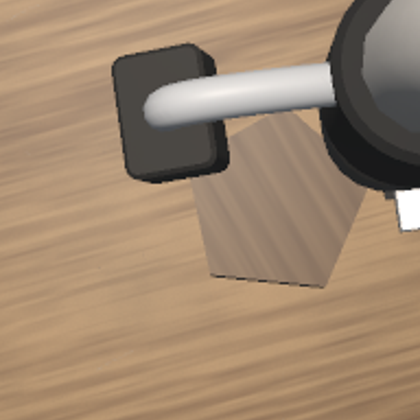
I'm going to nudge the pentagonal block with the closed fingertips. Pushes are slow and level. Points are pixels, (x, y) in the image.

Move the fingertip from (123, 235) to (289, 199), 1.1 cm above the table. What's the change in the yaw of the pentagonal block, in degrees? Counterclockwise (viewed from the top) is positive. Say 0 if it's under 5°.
0
